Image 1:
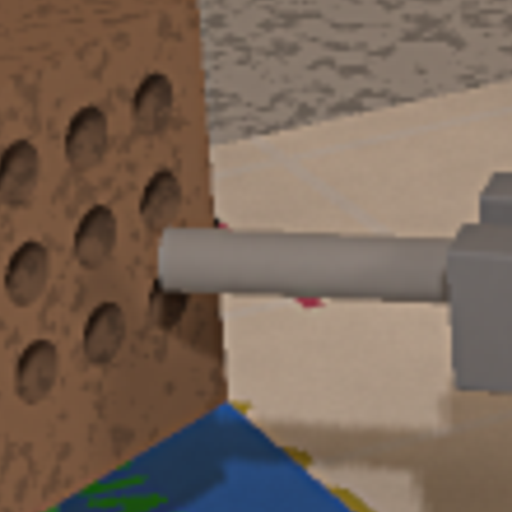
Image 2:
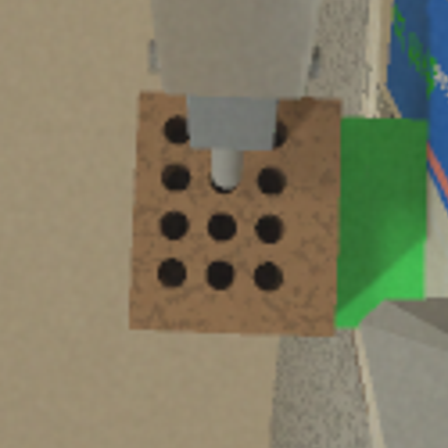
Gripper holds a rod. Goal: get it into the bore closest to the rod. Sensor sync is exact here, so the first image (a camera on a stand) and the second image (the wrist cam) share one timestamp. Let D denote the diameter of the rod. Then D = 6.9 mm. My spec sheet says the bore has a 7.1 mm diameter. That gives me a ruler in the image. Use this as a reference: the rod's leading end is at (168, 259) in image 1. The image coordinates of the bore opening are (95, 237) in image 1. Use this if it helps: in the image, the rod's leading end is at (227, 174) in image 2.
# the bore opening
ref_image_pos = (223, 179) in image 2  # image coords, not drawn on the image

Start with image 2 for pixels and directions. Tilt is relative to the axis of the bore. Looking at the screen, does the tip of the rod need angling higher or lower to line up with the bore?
Higher

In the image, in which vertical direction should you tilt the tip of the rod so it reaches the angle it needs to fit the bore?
Up

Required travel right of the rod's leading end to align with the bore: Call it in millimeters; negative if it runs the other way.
-0.7
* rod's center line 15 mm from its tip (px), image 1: (304, 265)
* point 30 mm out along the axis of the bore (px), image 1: (320, 290)
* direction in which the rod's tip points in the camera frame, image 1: [-0.96, -0.06, 0.27]
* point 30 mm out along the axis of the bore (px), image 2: (224, 167)
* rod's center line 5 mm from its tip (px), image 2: (227, 164)
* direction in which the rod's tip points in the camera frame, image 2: [0.01, 0.48, 0.88]
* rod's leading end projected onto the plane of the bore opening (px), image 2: (227, 178)
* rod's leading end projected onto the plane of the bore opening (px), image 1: (98, 242)
